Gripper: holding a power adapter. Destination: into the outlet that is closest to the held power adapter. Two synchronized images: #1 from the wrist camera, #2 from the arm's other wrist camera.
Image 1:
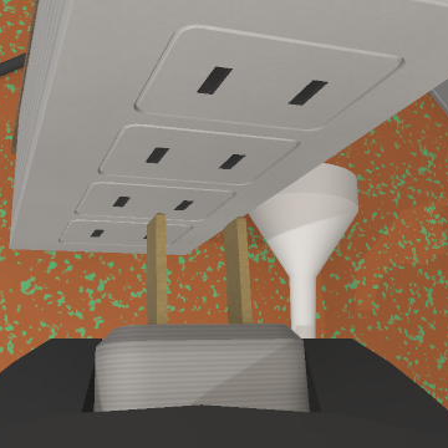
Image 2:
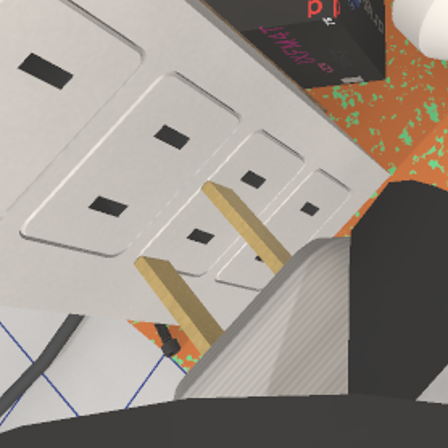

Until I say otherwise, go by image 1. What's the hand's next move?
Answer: Twist the power adapter 2° clockwise, as seen from its rear end. Then slide it straight in.
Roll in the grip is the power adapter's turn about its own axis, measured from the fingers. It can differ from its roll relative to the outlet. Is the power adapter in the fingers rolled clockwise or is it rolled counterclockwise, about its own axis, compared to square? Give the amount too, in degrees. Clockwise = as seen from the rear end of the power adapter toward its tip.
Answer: Clockwise, 17°
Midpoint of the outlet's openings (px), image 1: (195,158)
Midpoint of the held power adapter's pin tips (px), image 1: (195,219)
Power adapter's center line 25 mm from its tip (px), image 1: (201,391)
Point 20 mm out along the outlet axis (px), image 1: (199,284)
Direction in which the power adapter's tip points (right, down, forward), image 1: [-0.04, -0.93, 0.36]
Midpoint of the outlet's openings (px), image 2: (140,172)
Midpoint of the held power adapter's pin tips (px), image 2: (182,224)
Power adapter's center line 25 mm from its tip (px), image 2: (307,375)
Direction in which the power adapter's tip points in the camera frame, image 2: [-0.64, -0.59, 0.49]
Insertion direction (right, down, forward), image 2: [-0.64, -0.59, 0.49]
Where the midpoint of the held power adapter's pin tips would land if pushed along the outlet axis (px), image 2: (140,173)
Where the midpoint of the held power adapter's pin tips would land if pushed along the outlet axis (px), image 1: (193,159)
